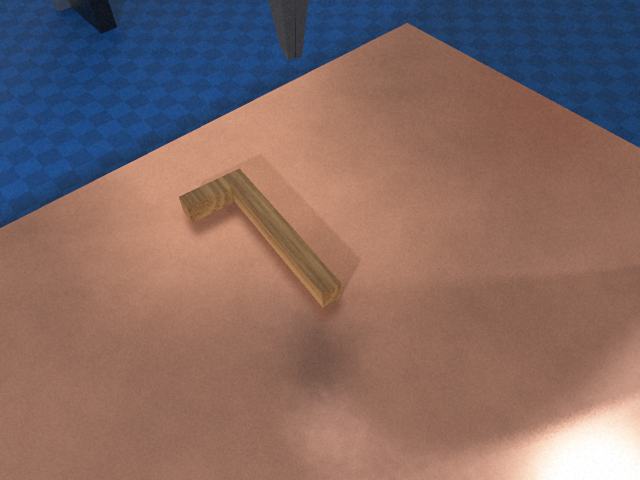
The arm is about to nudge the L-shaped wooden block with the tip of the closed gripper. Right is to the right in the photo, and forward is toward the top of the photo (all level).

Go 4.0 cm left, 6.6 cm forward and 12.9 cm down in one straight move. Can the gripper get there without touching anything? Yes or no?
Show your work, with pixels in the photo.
Path of the gripper's tip: (291, 53) to (260, 141)
Height above the table: 15.5 cm to 2.6 cm
Nothing is in the way.
Answer: Yes
